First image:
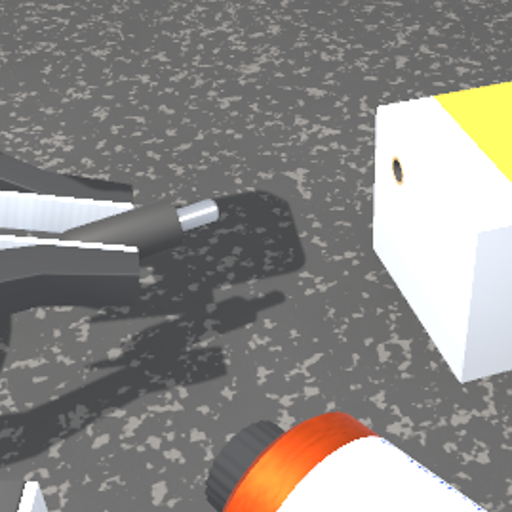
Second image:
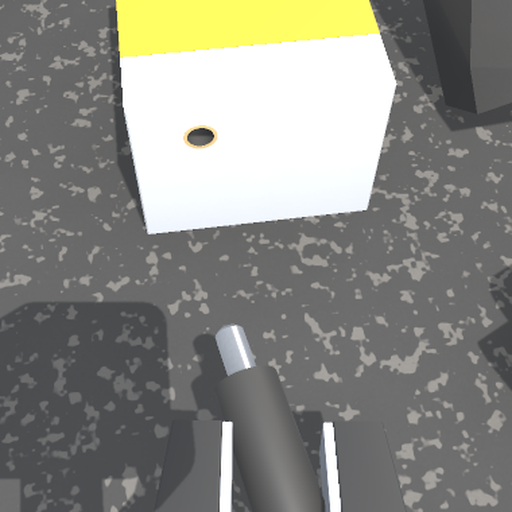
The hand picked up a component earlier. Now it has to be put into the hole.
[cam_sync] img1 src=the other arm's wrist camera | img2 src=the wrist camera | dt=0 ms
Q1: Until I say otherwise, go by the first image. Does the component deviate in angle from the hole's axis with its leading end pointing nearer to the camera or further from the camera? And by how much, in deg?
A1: 8 deg further
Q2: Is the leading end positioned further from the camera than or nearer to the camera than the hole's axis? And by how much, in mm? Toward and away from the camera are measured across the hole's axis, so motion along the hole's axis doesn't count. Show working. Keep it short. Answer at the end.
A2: The first image: leading end at (215, 208), hole at (397, 170)
The second image: leading end at (227, 329), hole at (200, 137)
Let g be the gap along the axis, d the offset away from the first image's camera, and s the offset downward in the first image
s ≈ 0.1 mm
In the first image it looks 45.0 mm out along the axis: 0.94 g + 0.34 d = 45.0
In the second image it looks 0.2 mm across the axis (right is positive): -0.84 d + 0.54 s = 0.2
Solving: g = 47.9 mm, d = -0.2 mm
So: 0.2 mm nearer
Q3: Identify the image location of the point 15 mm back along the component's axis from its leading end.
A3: (158, 227)
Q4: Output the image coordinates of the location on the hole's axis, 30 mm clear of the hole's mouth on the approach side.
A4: (286, 193)
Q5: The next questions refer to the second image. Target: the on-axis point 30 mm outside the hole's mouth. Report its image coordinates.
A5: (216, 249)
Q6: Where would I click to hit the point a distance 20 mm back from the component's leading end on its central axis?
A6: (261, 427)
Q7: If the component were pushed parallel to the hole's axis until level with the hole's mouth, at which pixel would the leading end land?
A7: (201, 137)
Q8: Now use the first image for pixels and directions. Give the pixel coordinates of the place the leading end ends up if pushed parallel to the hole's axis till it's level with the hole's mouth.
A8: (398, 171)
